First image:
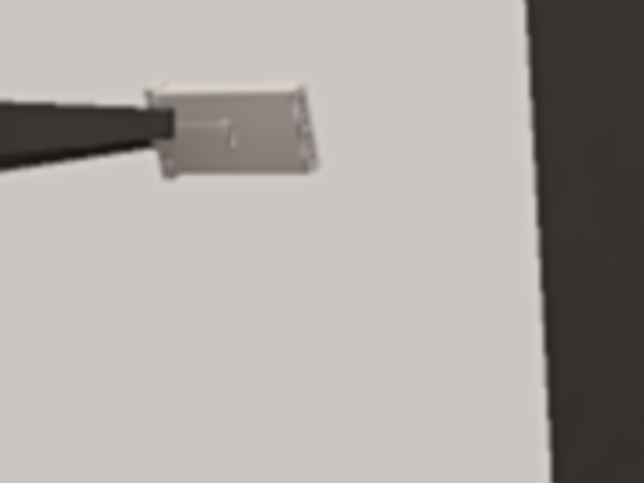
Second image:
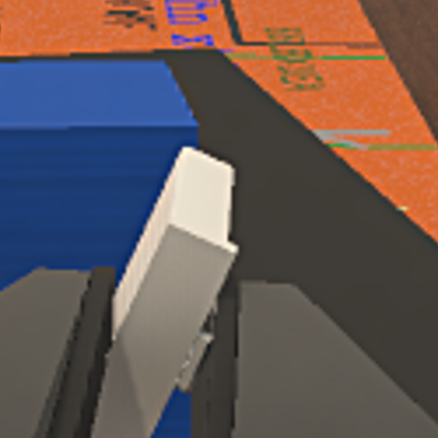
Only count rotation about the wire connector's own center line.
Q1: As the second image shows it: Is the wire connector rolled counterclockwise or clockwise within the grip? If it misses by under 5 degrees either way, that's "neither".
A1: Clockwise
